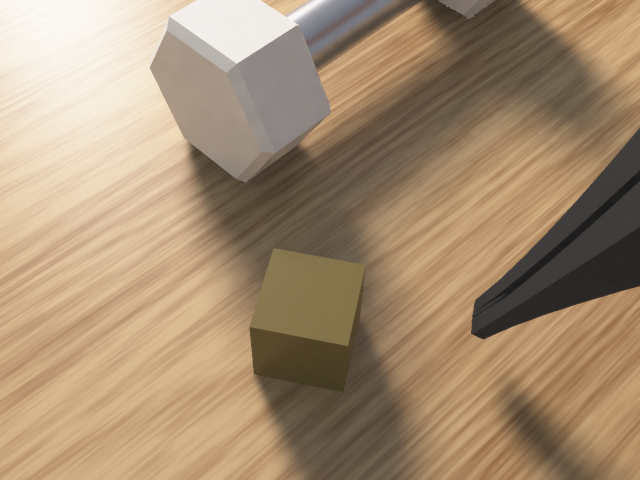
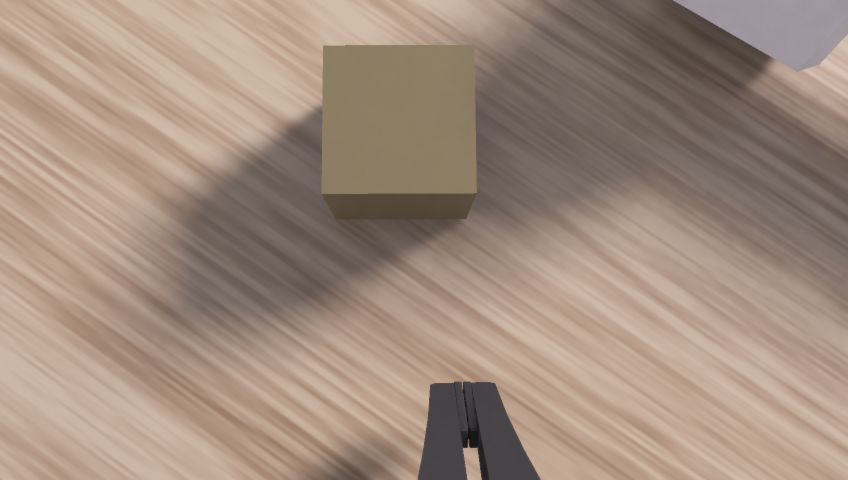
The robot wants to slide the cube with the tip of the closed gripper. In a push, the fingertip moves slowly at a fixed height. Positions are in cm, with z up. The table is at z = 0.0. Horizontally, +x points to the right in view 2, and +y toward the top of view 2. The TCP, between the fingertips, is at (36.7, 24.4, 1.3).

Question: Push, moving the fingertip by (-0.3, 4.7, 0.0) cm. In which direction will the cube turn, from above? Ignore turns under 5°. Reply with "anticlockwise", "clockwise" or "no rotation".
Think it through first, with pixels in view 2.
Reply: The push goes from (462, 389) to (443, 154).
In view 2, it goes mostly up.
The center of mass is at (399, 138).
The push's line passes right of the center of mass.
Pushing up, right of the center of mass, turns it counterclockwise.
Answer: anticlockwise
